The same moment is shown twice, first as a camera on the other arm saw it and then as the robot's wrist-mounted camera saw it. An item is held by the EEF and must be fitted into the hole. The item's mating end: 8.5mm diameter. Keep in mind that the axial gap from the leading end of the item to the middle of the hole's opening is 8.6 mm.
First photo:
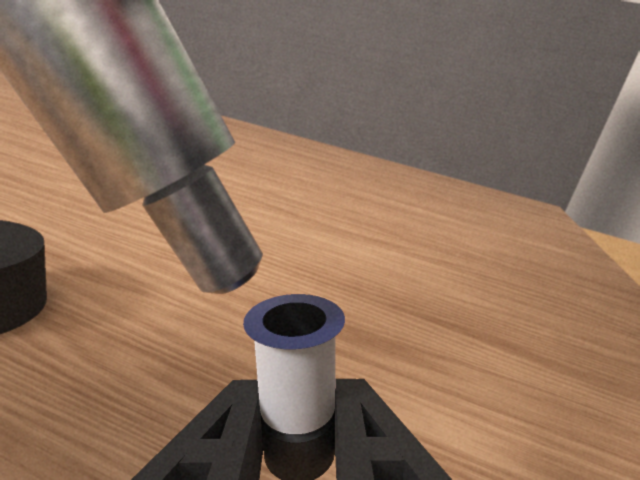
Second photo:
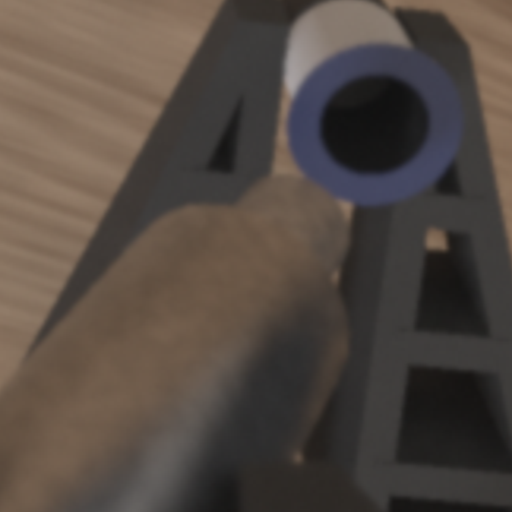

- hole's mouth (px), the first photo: (294, 318)
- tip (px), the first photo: (236, 278)
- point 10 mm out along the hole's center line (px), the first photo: (291, 251)
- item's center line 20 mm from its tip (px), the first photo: (138, 122)
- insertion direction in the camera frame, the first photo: [0.01, 0.93, 0.36]
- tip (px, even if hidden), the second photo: (298, 219)
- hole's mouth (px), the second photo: (374, 125)
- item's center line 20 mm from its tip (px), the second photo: (197, 363)
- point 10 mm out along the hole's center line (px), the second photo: (399, 181)
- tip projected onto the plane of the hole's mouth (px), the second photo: (285, 169)
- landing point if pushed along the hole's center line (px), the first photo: (242, 338)
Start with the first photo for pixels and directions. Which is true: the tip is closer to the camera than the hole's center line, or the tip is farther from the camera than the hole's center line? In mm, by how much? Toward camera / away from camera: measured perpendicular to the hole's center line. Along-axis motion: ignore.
3.6 mm closer
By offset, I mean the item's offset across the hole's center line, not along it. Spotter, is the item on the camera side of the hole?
Yes
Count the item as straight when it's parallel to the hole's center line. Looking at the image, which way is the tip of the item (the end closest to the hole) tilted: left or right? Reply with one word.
right
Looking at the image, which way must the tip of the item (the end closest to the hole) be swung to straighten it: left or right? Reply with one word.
left
